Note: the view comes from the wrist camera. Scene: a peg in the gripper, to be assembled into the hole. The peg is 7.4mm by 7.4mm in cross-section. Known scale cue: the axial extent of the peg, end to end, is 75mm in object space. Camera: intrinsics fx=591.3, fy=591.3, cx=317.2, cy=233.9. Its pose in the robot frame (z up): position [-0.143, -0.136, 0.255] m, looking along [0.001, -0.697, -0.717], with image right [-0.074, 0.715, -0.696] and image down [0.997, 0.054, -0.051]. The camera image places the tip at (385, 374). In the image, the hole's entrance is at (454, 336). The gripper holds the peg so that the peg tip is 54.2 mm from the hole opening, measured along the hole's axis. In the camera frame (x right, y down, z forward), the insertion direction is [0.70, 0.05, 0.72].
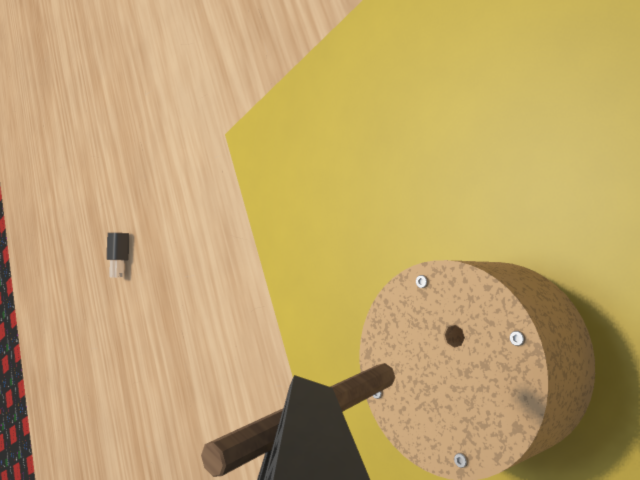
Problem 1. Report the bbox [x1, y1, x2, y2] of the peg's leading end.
[376, 364, 394, 384]

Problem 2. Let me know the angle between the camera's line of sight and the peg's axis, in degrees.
35°

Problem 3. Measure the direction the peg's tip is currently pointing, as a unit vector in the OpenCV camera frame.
[0.60, -0.07, 0.79]

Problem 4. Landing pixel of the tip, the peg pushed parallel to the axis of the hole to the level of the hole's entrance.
(471, 357)

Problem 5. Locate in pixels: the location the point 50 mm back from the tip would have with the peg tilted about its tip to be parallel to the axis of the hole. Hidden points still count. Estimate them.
(268, 397)

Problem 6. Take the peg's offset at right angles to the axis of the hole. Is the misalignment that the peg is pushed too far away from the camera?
No

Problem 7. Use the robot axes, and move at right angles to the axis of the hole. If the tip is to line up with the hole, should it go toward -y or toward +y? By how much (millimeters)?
-y, 8.2 mm

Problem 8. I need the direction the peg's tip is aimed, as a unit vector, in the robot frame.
[-0.11, -0.13, -0.99]

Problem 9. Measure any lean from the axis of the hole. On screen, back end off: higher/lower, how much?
Lower, 8°

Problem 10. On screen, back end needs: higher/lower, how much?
Higher, 8°

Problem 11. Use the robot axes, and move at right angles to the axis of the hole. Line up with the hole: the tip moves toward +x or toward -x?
-x

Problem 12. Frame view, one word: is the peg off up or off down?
down

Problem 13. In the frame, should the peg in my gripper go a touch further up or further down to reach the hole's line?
up

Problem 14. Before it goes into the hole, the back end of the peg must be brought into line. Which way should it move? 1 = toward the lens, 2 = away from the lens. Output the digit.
2

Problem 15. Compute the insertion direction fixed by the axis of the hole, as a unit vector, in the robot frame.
[0.00, 0.00, -1.00]
